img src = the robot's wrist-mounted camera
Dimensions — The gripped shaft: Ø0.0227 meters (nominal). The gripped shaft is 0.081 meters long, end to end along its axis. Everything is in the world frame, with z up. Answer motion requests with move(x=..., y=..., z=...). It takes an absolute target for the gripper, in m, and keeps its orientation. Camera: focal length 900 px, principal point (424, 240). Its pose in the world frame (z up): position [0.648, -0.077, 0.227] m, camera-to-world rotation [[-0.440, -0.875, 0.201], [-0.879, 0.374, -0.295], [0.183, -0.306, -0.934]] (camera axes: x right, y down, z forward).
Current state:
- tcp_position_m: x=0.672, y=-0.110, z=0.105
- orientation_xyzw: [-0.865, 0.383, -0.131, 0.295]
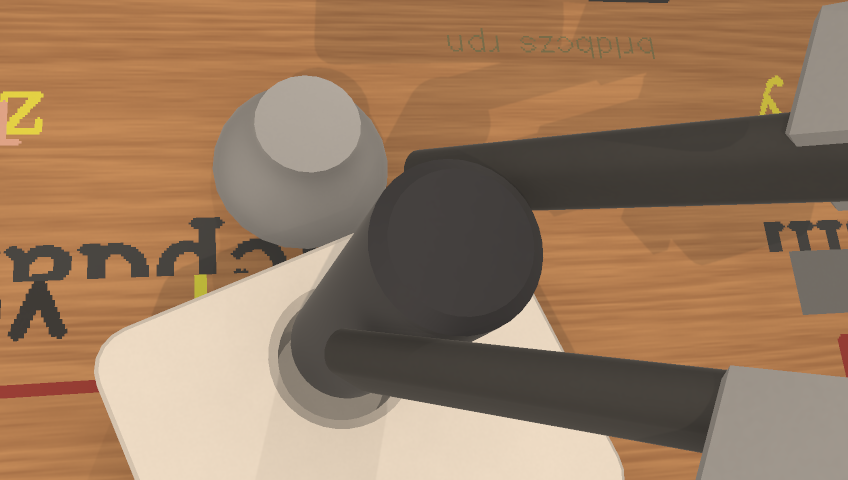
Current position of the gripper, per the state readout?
x=0.672, y=-0.110, z=0.105
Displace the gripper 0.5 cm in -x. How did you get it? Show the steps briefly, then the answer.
Now at x=0.672, y=-0.110, z=0.105
Move by x=-0.005, y=0.000, z=0.000
x: 0.672 - 0.005 = 0.667
y: -0.110 + 0.000 = -0.110
z: 0.105 + 0.000 = 0.105
Answer: move(x=0.667, y=-0.110, z=0.105)
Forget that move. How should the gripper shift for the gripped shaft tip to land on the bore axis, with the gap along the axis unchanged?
move(x=0.670, y=-0.109, z=0.105)
